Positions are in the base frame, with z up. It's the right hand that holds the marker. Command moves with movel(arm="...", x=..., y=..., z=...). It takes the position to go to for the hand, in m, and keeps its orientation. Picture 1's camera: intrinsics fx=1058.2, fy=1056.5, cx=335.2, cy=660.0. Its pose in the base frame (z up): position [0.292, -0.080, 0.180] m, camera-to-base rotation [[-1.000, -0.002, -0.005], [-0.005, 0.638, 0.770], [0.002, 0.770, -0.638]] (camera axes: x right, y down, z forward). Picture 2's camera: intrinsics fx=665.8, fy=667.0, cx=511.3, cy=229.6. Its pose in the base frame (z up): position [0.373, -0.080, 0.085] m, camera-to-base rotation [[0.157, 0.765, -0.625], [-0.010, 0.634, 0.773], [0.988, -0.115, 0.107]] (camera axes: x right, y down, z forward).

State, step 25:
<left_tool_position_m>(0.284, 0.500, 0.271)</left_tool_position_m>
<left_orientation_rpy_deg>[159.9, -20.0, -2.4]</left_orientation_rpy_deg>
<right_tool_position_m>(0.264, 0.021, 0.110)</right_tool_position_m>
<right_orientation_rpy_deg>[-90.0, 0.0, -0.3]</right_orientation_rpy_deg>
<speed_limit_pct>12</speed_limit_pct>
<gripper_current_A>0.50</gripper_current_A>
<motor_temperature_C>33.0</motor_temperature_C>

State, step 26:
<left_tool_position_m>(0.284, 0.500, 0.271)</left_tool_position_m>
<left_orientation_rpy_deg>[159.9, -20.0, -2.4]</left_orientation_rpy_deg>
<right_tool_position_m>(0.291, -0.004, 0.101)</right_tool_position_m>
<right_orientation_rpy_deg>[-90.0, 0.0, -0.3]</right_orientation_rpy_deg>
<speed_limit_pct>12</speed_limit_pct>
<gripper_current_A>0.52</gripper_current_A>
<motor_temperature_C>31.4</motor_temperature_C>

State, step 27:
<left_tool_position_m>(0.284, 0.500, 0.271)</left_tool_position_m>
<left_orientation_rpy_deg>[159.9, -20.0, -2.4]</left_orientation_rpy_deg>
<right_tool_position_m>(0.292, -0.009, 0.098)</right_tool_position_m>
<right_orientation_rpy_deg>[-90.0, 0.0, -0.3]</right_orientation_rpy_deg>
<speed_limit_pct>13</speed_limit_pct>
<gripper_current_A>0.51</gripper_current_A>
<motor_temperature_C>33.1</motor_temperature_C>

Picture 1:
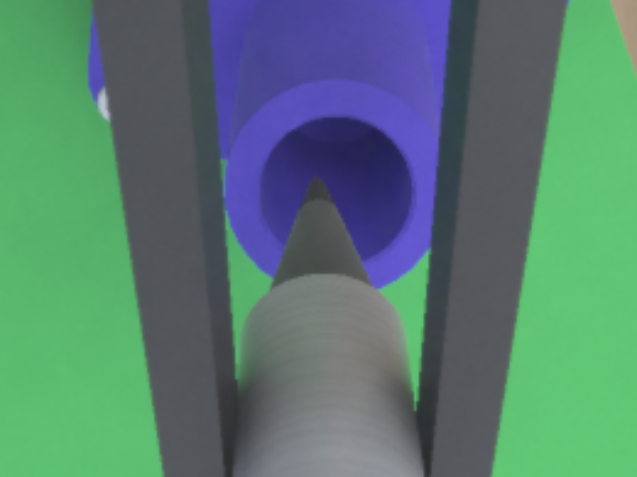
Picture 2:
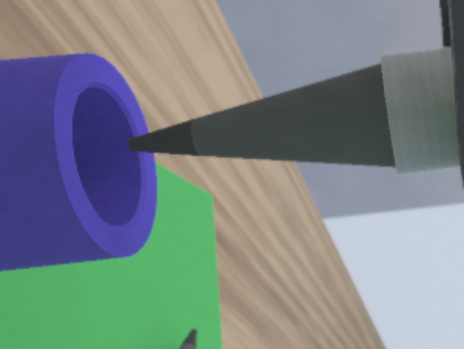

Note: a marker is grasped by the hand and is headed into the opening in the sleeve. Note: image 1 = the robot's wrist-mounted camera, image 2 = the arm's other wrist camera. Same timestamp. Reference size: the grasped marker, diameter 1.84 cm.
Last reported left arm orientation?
[159.9, -20.0, -2.4]

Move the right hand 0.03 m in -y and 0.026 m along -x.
movel(arm="right", x=0.266, y=-0.039, z=0.098)
